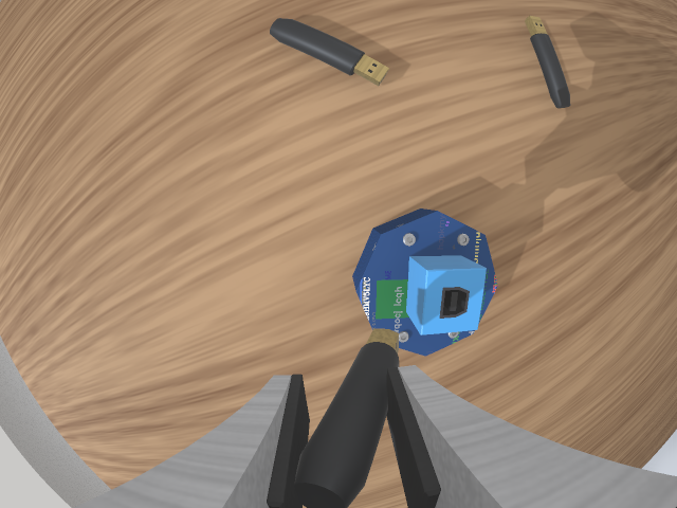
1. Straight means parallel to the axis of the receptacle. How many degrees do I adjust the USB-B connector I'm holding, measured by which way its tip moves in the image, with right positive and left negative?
-19.4°
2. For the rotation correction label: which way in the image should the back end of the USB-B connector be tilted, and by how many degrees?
Right, 19.4°
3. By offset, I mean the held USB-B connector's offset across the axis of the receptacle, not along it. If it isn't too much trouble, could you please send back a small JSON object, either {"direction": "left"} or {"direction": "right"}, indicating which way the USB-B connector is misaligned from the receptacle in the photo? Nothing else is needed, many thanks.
{"direction": "left"}
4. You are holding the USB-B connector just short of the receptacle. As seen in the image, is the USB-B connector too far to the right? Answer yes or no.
No
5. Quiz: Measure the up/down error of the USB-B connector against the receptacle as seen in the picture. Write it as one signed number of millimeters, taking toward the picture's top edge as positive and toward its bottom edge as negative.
-9.3 mm
